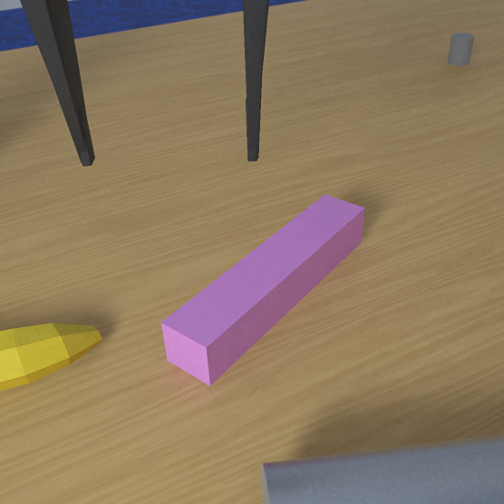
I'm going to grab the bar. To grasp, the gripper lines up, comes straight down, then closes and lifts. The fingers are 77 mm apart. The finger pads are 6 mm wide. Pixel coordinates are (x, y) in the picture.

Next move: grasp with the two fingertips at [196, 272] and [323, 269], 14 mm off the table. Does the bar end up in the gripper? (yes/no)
no
